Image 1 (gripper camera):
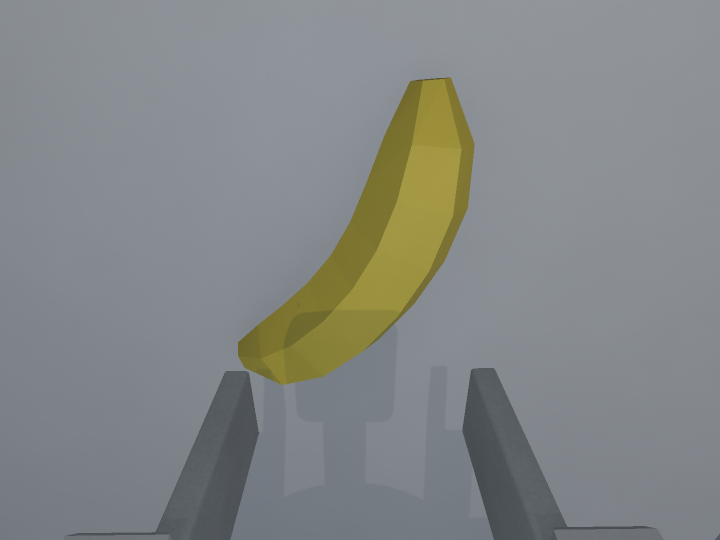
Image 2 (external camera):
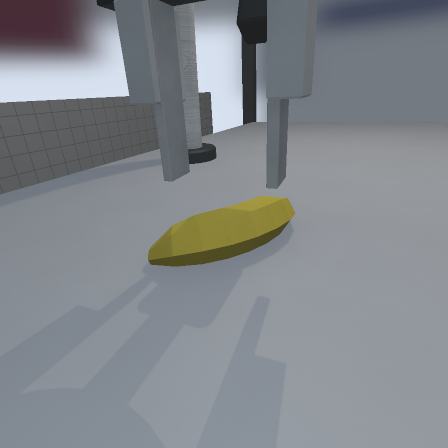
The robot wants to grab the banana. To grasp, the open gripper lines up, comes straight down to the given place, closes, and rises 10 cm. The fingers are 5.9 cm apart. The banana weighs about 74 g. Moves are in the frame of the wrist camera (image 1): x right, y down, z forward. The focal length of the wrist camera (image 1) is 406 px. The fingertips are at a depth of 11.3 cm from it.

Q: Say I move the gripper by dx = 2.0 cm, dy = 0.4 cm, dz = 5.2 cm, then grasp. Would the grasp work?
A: No.

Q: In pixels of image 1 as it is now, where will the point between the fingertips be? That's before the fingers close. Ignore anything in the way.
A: (408, 370)

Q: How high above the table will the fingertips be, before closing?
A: 1.1 cm

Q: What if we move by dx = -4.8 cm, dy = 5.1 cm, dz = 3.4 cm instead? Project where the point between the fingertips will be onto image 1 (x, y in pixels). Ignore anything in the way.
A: (227, 512)
